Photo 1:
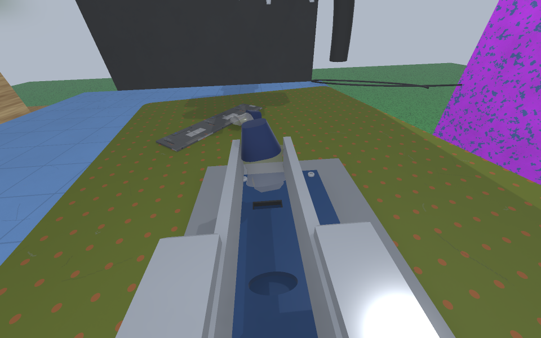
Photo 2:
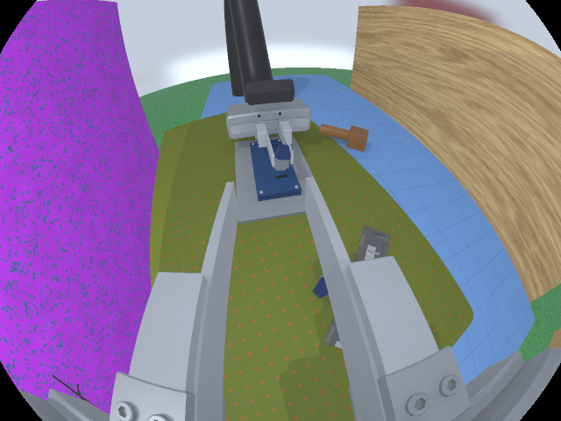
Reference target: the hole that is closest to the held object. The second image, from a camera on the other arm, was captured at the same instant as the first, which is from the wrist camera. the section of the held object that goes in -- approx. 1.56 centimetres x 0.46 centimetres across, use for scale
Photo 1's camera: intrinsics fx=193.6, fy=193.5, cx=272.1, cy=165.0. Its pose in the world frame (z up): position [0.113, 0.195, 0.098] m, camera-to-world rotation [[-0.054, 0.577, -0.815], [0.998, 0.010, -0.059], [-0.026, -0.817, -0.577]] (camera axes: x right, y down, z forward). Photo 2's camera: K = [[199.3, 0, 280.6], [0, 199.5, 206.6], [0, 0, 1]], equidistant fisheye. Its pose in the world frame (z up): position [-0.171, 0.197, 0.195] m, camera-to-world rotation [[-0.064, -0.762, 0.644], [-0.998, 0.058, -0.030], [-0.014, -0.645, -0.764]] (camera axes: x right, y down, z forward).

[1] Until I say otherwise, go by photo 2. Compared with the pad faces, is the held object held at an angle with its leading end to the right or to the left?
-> Left
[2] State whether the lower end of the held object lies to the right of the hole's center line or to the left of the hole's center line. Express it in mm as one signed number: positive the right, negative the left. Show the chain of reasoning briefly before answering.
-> Leading end at (280, 170), hole at (281, 176)
Gap along the axis ≈ 11.9 mm
Pushed straight in, it lands at (280, 176)
Its miss has a component of 1.5 px to the left
Scale that way ≈ 0.73 px/mm
Offset = 1.5 / 0.73 = 2.1 mm
Answer: -2.1
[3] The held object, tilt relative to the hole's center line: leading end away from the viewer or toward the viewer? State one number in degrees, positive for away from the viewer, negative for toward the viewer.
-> +2
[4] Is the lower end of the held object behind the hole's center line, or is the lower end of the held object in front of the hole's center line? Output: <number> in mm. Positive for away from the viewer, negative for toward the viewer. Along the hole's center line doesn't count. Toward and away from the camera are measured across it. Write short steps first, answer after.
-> Photo 2: leading end at (280, 170), hole at (281, 176)
Photo 1: leading end at (270, 188), hole at (267, 204)
Let g be the gap along the axis, d the offset away from photo 2's camera, and s the offset to the right in photo 2
s ≈ -2.0 mm
In photo 2 it looks 8.8 mm out along the axis: 0.75 g + 0.66 d = 8.8
In photo 1 it looks 8.2 mm out along the axis: 0.69 g - 0.72 d + 0.12 s = 8.2
Solving: g = 12.0 mm, d = -0.3 mm
Answer: -0.3
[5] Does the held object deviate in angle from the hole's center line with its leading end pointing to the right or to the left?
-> Left
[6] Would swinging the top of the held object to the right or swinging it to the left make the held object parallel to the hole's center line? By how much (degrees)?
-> Left, 9°
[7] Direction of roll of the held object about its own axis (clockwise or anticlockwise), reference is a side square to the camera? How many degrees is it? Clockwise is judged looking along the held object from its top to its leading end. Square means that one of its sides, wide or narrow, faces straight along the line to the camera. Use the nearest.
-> Hard to tell from this view: probably between 9° anticlockwise and 41° anticlockwise. A closer look or another angle would help.
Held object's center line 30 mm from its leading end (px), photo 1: (257, 139)
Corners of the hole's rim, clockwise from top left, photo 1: (253, 202), (280, 200), (281, 206), (253, 208)
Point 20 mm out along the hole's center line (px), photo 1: (265, 177)
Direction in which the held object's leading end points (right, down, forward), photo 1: [0.18, 0.83, 0.53]
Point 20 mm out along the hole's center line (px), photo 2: (281, 165)
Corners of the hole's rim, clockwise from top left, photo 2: (275, 176), (287, 174), (287, 176), (276, 178)
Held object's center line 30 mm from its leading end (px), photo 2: (283, 151)
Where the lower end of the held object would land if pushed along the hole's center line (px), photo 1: (270, 204)
